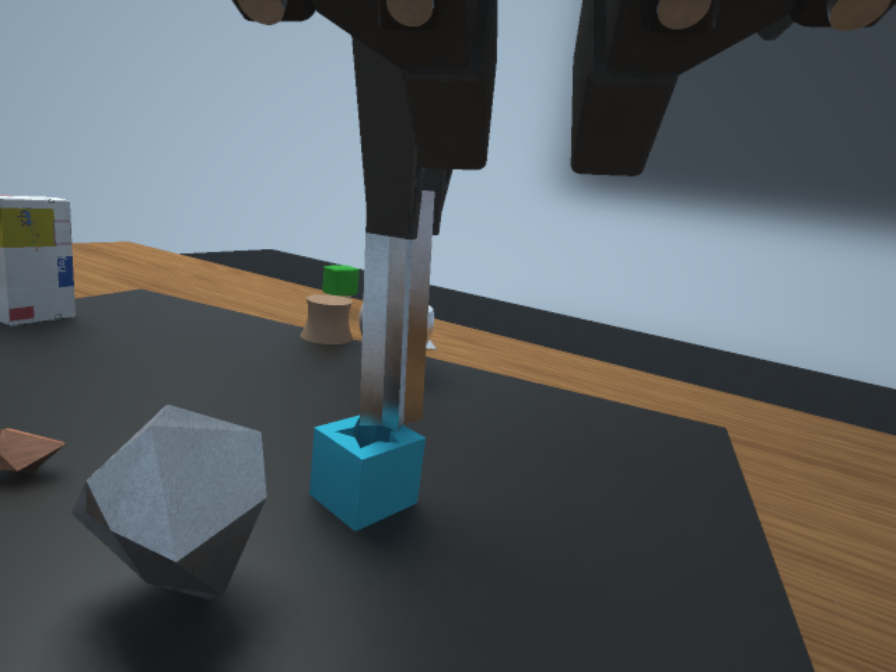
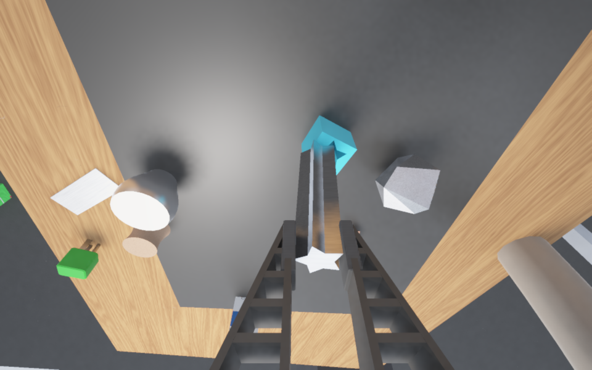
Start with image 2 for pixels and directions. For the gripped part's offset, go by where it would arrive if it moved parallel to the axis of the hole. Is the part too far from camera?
No
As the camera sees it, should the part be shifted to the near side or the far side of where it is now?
the far side
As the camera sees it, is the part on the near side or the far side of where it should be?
the near side
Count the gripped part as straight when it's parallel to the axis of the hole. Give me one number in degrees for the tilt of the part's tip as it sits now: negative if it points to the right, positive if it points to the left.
-4.2°
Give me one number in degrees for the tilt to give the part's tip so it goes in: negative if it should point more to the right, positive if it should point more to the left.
+4.2°
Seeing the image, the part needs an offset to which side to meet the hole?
The right
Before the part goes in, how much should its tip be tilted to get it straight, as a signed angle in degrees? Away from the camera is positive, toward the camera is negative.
+4.2°
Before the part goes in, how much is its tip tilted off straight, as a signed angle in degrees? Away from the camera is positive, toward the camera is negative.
-4.2°
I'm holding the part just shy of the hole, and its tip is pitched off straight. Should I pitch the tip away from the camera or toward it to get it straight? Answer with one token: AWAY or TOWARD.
AWAY
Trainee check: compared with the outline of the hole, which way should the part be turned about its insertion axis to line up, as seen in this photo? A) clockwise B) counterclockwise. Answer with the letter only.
A
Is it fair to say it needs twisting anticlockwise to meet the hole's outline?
No
